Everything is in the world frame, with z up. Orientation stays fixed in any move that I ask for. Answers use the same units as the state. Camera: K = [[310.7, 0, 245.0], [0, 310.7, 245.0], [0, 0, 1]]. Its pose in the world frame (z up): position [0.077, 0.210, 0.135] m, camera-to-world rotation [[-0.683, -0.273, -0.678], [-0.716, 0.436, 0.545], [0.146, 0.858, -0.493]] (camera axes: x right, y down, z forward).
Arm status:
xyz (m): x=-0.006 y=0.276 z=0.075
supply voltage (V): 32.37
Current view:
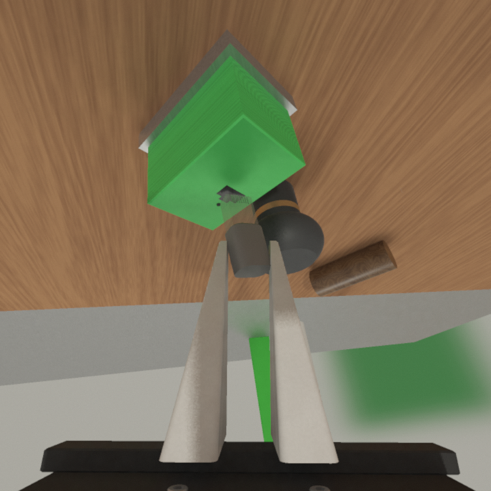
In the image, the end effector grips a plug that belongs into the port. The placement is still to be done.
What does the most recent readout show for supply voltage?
32.37 V
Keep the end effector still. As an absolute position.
x=-0.006 y=0.276 z=0.075
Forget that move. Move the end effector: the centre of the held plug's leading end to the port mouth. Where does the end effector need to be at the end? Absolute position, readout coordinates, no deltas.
x=-0.010 y=0.281 z=0.067
